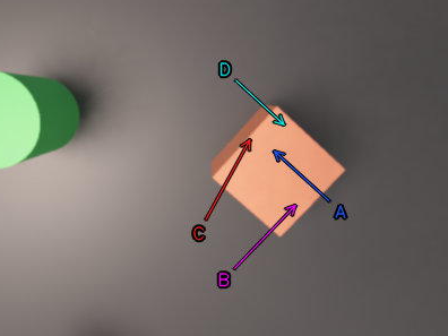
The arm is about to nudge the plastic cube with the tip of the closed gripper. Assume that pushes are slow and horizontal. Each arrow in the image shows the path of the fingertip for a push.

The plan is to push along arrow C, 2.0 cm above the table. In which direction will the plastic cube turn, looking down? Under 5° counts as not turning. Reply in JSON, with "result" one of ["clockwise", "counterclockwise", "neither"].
{"result": "clockwise"}
